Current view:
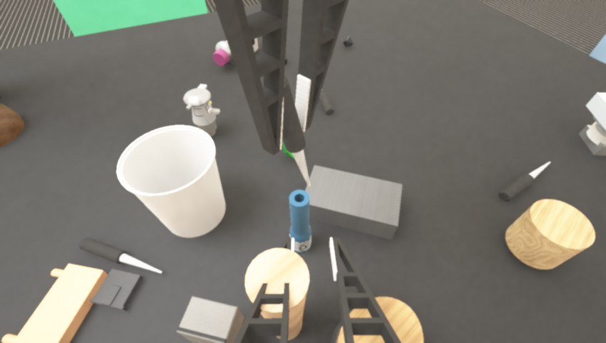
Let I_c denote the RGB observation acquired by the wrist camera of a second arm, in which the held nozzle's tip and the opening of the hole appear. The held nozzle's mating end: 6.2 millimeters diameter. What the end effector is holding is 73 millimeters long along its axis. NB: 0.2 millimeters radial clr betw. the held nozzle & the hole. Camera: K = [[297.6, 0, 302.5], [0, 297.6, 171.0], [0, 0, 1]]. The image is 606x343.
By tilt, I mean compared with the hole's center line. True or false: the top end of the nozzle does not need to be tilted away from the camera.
False

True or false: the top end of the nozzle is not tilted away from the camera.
True

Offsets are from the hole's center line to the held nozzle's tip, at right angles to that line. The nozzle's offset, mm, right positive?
6.0 mm

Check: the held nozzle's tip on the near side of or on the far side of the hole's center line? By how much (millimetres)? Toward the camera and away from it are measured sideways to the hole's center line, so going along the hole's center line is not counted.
Near side, 6.2 mm

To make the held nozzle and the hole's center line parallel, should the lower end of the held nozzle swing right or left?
Left
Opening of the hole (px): [299, 198]
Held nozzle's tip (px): [309, 185]
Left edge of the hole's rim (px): [294, 198]
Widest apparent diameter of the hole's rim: 10 px
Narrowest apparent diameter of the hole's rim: 9 px
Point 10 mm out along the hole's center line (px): [299, 188]
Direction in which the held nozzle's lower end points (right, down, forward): [0.19, 0.57, 0.80]
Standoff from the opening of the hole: 21.1 mm
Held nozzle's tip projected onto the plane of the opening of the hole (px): [308, 206]
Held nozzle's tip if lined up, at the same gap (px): [298, 177]
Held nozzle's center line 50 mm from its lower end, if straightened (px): [310, 116]
